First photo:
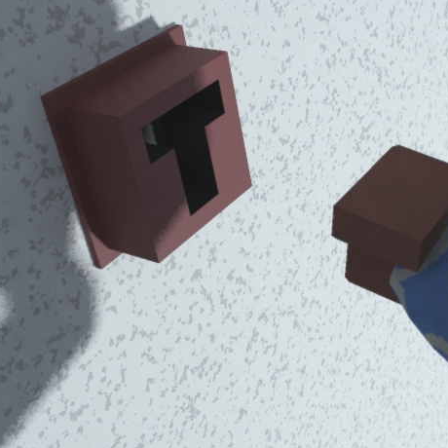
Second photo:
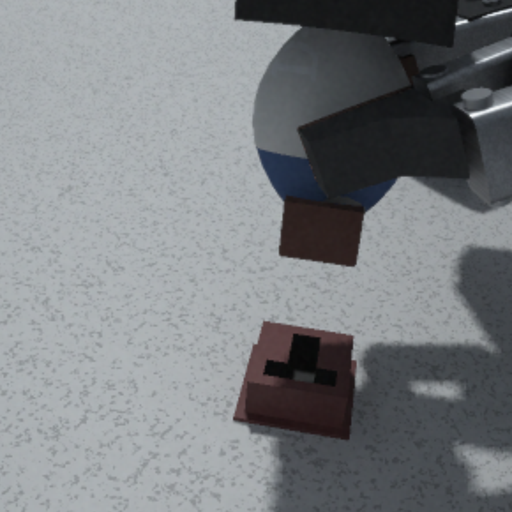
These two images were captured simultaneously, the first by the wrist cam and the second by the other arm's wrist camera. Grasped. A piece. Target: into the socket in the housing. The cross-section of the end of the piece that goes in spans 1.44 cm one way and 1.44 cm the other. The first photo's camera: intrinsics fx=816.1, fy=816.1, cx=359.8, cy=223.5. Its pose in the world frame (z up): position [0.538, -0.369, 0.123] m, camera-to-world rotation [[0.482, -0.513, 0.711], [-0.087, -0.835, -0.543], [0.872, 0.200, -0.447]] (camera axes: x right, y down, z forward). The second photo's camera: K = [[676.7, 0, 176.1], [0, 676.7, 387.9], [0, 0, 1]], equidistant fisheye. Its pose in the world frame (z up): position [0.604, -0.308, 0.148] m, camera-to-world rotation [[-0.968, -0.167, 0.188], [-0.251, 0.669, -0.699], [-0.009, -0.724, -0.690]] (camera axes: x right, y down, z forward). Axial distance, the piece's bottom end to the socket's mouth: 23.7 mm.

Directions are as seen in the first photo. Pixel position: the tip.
[359, 221]
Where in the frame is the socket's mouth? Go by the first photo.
[193, 155]
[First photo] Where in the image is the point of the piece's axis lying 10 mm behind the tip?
[436, 253]
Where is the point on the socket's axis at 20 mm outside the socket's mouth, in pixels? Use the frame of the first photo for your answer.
[327, 183]
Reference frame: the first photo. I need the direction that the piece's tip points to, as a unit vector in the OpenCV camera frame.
[-0.87, -0.36, 0.33]
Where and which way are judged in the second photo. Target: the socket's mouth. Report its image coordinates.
[303, 357]
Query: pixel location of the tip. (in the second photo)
[318, 249]
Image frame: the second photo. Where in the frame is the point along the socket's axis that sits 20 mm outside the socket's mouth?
[314, 277]
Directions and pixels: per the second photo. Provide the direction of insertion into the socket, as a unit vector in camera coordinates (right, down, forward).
[0.01, 0.72, 0.69]
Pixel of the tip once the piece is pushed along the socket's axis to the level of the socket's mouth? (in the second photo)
[305, 343]
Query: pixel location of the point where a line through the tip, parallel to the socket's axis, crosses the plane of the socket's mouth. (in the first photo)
[201, 185]
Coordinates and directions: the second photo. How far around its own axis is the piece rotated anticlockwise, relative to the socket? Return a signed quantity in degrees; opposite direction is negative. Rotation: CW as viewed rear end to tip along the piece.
1
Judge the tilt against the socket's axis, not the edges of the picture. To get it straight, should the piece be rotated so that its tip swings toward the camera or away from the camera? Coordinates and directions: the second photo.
Away from the camera
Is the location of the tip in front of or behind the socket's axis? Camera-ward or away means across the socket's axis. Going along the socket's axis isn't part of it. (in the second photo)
Behind
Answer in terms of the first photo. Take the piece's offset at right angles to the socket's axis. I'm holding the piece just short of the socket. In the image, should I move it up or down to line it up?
up
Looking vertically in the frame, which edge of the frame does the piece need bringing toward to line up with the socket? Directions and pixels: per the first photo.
The top edge
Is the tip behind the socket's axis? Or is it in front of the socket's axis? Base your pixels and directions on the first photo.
Behind
